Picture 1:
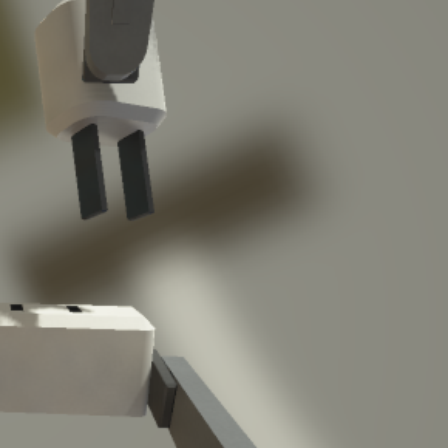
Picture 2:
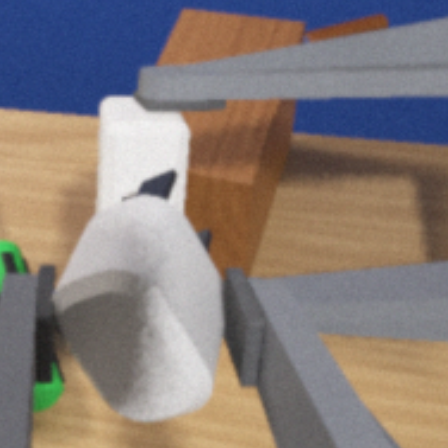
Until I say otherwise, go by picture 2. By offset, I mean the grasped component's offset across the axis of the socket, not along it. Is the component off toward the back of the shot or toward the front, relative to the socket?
Toward the front

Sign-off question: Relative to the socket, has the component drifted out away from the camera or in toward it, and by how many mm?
In toward the camera, 11.7 mm

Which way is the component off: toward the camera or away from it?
Toward the camera, 11.7 mm.

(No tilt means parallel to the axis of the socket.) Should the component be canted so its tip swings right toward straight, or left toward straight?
Left

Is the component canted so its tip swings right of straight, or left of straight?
Right

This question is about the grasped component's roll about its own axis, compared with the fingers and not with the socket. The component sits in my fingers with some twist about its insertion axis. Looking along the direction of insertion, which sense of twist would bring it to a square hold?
Clockwise

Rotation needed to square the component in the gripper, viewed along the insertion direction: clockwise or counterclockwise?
Clockwise

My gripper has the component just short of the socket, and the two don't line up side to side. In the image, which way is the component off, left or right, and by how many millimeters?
Right, 8.1 mm

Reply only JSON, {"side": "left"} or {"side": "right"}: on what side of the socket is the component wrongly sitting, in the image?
{"side": "right"}

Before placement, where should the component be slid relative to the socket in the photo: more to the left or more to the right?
It should be slid more to the left.

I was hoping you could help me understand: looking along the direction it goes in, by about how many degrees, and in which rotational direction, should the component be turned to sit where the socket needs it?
31.7° clockwise

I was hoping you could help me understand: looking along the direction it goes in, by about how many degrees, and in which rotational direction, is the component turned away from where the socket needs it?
31.7° counterclockwise

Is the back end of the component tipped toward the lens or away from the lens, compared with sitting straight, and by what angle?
Away from the lens, 3.8°

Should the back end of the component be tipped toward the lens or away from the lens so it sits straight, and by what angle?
Toward the lens, 3.8°

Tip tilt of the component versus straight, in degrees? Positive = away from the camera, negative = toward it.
-3.8°
